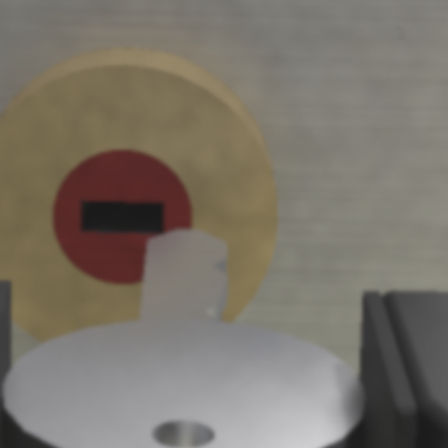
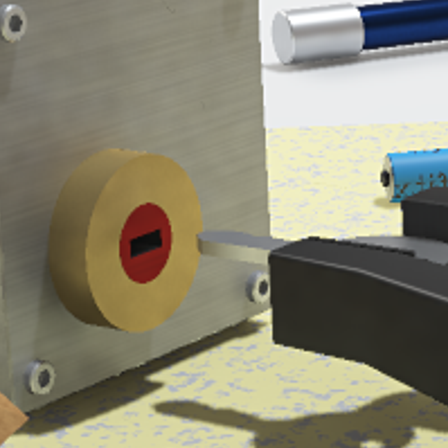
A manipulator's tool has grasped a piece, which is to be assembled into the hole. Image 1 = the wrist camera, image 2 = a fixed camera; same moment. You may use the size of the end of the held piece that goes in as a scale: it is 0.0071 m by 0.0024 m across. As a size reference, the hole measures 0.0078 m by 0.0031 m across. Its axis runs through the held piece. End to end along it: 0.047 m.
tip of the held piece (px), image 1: [188, 243]
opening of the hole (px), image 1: [122, 217]
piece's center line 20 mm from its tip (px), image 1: [186, 327]
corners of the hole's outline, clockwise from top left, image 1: [81, 199], [164, 202], [164, 234], [80, 232]
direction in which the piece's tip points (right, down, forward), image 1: [0.00, -0.14, 0.99]
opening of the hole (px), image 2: [145, 243]
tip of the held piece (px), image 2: [200, 240]
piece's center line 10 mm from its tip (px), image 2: [250, 247]
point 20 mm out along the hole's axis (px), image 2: [244, 258]
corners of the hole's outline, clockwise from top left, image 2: [129, 239], [160, 228], [161, 246], [130, 258]
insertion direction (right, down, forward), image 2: [-0.85, -0.14, 0.51]
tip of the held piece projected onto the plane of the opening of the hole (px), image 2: [170, 235]
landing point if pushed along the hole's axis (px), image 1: [189, 221]
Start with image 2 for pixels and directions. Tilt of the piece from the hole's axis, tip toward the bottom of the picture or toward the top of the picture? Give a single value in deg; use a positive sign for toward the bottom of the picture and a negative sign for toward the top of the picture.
0
